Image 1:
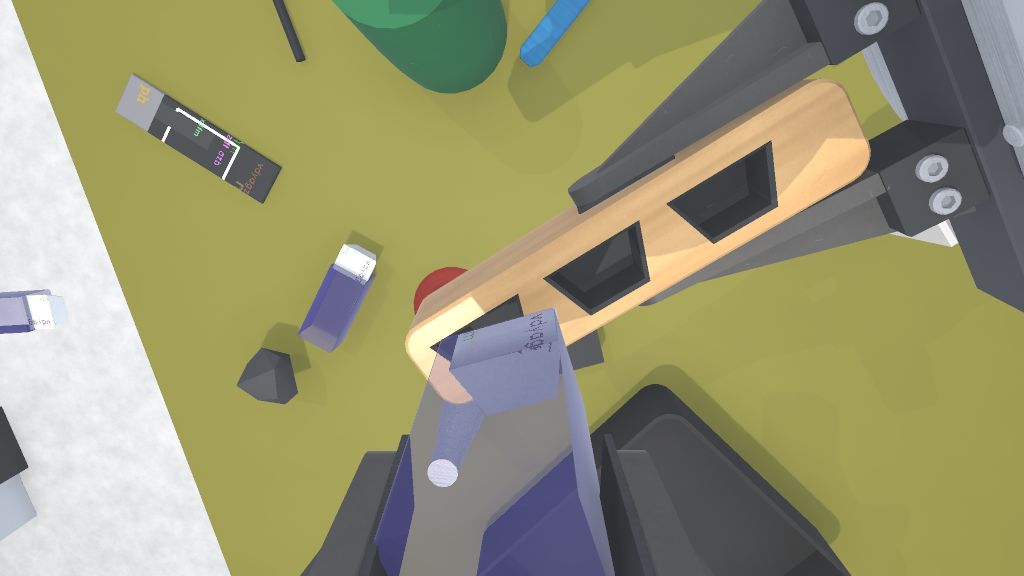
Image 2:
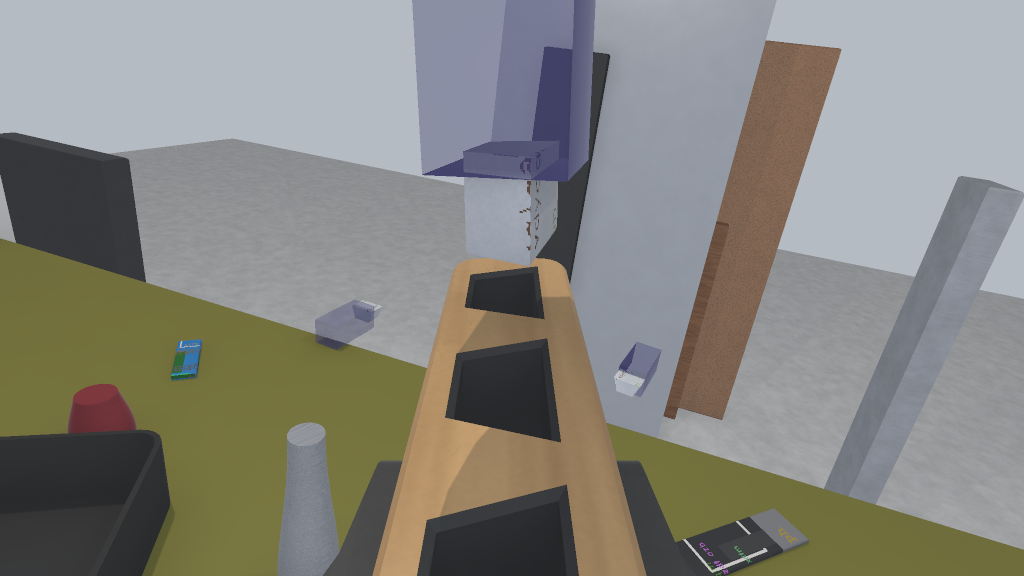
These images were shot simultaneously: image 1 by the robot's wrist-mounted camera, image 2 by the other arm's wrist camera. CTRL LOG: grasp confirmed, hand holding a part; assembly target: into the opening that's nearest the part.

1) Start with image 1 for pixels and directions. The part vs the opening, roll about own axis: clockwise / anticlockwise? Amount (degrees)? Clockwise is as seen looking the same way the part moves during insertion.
clockwise, 15.2 degrees
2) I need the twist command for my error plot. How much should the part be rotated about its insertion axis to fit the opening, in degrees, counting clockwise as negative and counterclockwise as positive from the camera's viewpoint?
15.2°
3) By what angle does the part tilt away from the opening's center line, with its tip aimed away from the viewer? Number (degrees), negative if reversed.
-1.3
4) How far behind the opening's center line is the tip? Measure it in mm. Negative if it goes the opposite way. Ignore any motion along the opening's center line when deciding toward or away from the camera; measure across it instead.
-5.5
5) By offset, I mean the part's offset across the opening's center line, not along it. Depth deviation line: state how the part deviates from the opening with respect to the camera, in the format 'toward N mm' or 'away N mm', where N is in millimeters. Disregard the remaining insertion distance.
toward 5.5 mm
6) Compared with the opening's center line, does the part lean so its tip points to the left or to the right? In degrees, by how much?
right, 1.5 degrees
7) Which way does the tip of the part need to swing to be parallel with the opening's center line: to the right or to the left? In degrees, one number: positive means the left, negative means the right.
1.5
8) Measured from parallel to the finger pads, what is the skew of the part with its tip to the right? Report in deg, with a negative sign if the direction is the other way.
1.9
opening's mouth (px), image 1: [489, 343]
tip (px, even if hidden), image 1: [514, 343]
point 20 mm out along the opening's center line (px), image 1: [485, 386]
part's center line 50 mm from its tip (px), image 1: [507, 523]
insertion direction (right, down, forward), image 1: [0.00, -0.31, 0.95]
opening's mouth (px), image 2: [504, 289]
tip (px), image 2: [511, 244]
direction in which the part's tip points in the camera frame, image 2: [0.00, 0.94, 0.34]
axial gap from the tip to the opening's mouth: 11.4 mm
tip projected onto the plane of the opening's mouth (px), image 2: [511, 307]
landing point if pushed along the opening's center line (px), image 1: [514, 322]
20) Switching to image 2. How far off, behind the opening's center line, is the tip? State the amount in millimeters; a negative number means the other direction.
-7.8
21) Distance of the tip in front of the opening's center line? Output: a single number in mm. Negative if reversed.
7.8
